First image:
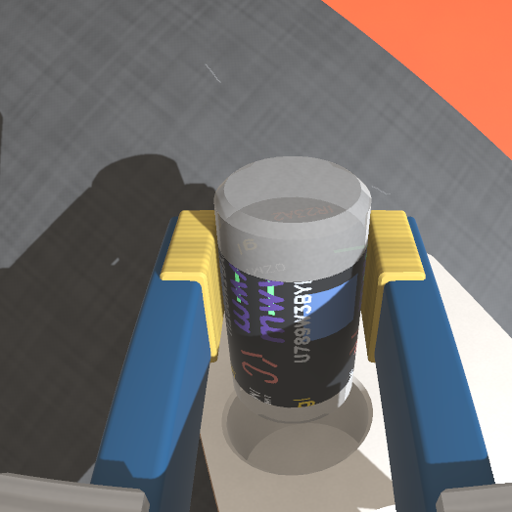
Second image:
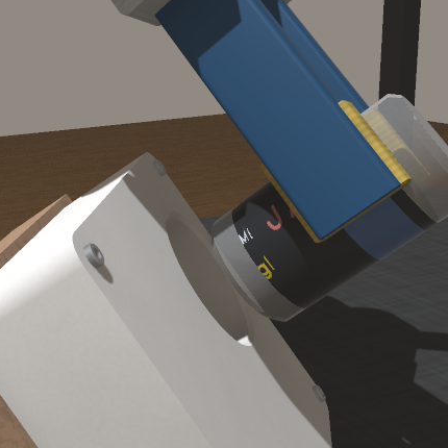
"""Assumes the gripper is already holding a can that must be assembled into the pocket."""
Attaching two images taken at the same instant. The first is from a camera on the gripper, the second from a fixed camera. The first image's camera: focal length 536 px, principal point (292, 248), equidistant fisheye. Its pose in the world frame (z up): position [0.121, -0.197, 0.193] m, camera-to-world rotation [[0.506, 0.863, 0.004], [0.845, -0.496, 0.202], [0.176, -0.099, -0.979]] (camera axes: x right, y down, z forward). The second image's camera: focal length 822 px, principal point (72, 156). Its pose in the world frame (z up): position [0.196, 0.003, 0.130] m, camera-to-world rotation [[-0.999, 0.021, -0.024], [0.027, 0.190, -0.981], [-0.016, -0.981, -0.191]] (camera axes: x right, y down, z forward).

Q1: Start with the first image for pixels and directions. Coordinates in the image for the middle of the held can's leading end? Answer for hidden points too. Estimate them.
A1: (292, 380)
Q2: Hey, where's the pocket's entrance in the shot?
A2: (296, 412)
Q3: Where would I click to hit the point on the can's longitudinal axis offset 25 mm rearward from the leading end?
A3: (292, 305)
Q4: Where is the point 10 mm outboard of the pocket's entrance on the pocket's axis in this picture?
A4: (292, 386)
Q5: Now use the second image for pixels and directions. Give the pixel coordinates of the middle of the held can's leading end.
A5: (245, 273)
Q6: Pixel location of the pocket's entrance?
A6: (210, 276)
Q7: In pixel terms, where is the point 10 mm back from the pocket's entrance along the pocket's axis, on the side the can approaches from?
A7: (244, 256)
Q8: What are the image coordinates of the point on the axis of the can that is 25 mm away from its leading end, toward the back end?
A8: (329, 215)
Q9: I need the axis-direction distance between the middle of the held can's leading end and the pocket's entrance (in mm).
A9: 7.8
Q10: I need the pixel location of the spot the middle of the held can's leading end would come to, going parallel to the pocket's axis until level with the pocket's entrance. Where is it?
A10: (218, 289)
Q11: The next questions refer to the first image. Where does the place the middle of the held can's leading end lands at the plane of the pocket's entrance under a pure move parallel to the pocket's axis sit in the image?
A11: (295, 401)
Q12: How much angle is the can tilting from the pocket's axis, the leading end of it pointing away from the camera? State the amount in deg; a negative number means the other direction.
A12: 4
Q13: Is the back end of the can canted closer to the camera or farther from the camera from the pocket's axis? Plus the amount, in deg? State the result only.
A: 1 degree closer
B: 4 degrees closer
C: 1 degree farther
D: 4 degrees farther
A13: B
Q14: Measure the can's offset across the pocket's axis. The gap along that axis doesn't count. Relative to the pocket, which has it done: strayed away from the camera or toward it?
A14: away
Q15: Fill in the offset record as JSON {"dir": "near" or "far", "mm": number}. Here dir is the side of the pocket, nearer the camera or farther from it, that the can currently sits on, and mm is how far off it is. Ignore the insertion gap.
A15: {"dir": "far", "mm": 3.8}
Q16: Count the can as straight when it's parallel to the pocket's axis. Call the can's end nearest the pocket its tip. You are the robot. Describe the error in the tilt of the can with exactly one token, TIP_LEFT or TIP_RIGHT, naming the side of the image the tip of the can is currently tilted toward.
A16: TIP_LEFT
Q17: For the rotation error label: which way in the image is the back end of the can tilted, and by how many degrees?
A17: Right, 5°
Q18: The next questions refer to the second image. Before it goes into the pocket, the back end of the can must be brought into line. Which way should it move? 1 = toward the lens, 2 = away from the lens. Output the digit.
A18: 2
